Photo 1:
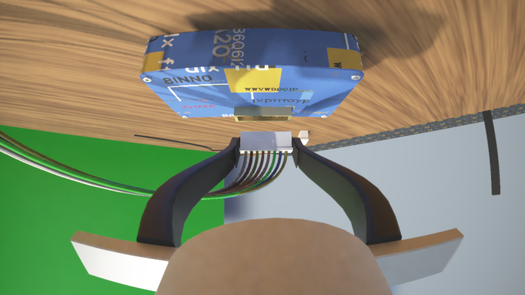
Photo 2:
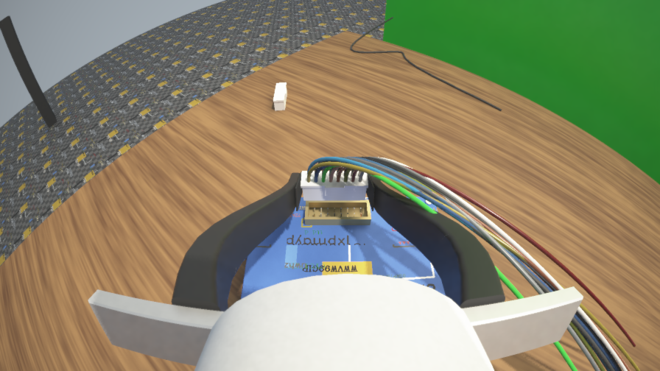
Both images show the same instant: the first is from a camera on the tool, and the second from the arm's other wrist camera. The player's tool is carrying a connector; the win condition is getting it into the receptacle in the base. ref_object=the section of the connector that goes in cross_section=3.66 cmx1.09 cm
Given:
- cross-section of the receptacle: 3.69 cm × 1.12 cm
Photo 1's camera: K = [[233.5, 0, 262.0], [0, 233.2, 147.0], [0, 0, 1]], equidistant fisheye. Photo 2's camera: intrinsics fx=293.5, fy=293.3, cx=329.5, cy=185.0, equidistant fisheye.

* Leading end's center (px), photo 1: (265, 133)
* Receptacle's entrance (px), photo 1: (262, 118)
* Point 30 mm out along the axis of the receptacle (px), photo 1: (262, 159)
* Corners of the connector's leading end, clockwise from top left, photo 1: (240, 131), (291, 131), (289, 134), (241, 134)
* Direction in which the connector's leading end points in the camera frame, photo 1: [-0.01, -0.98, 0.18]
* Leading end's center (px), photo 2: (334, 193)
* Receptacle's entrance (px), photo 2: (337, 209)
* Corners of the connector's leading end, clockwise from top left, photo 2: (304, 187), (363, 186), (364, 200), (303, 200)
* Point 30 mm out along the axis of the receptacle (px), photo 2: (338, 176)
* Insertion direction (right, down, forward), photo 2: [0.00, 0.66, 0.75]
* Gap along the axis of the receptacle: 9.7 mm
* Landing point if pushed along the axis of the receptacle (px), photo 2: (334, 203)
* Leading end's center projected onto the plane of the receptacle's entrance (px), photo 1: (265, 120)

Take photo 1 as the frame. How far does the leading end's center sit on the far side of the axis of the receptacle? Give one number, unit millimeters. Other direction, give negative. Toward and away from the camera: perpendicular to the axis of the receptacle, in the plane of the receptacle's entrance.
4.7

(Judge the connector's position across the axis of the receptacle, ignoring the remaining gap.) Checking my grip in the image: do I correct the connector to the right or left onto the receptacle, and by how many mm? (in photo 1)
Left, 2.2 mm

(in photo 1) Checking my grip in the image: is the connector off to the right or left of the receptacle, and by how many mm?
Right, 2.2 mm

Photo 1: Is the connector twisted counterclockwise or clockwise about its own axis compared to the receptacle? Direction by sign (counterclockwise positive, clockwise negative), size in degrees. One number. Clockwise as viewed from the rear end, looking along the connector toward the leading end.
0
